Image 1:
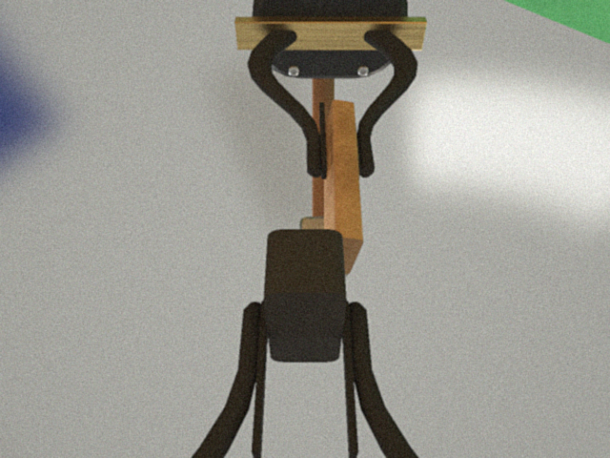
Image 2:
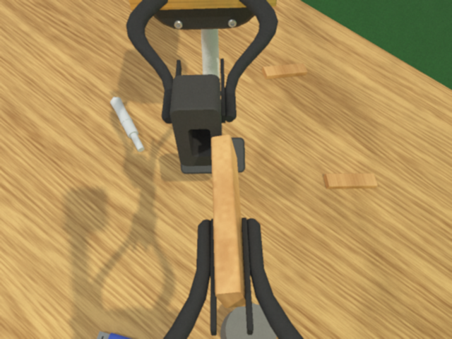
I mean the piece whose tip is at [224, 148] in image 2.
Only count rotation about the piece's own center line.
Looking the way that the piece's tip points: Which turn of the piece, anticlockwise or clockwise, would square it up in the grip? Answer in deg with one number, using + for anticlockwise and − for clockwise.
-9.8
